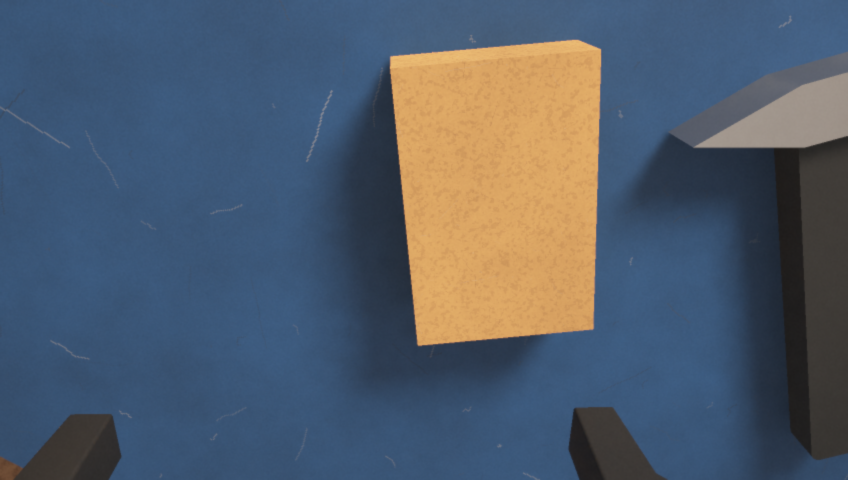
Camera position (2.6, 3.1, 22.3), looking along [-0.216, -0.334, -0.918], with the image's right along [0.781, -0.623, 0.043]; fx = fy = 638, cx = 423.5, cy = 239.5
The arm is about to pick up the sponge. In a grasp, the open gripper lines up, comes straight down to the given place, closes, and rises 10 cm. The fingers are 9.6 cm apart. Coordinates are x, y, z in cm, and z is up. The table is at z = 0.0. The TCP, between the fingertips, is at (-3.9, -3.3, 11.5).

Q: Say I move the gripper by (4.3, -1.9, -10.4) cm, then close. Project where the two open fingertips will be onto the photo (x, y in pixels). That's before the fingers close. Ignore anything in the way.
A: (357, 205) and (624, 205)

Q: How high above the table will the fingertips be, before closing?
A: 1.0 cm

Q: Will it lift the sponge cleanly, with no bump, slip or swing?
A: Yes.

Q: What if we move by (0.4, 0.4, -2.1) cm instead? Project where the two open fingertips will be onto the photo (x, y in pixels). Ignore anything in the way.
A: (150, 358) and (553, 354)
